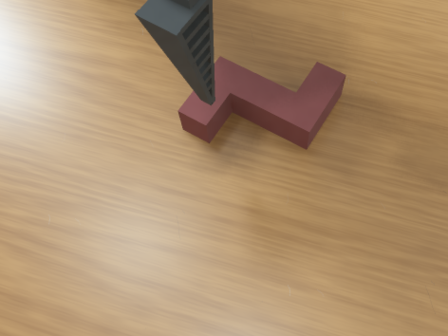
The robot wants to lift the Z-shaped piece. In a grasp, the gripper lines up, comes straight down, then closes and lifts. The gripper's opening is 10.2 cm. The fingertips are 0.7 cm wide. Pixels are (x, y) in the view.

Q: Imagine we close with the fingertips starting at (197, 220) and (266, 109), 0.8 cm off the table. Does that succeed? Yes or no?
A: No
